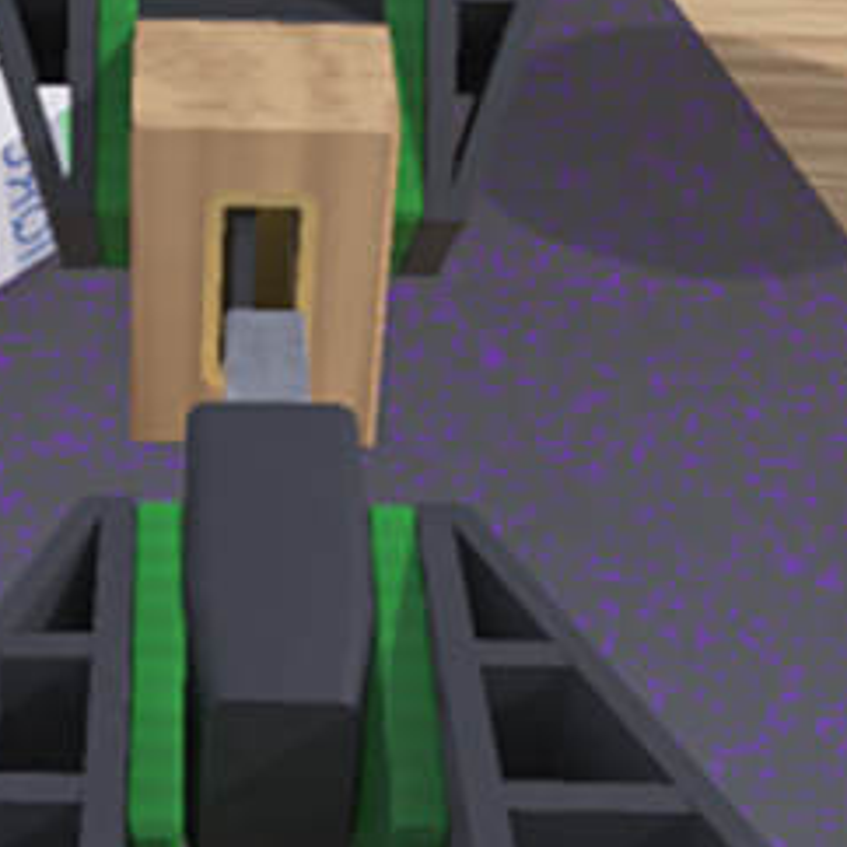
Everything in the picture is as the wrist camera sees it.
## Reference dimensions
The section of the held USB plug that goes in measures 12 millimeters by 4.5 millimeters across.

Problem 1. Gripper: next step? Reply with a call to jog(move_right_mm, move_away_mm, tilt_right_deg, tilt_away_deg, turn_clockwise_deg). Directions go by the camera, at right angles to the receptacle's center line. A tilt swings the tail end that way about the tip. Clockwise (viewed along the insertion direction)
jog(0.0, 0.0, 0, 0, 0)

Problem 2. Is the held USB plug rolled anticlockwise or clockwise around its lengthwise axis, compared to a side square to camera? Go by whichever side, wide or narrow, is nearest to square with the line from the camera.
Clockwise

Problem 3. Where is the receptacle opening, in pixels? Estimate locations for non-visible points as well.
[258, 293]

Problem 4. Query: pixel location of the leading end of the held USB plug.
[262, 396]

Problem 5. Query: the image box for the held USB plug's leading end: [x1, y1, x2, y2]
[220, 307, 306, 480]

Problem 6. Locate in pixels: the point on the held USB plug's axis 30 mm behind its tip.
[274, 744]

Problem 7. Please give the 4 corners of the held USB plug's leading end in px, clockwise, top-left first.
[226, 307], [306, 309], [295, 480], [220, 479]

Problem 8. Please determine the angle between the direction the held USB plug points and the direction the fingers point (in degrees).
0.0°

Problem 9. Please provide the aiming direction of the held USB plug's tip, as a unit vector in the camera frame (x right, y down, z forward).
[0.00, -0.64, 0.77]

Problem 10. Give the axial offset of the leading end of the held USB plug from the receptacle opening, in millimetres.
11.2 mm

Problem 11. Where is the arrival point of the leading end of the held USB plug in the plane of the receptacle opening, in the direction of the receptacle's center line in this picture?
[258, 293]
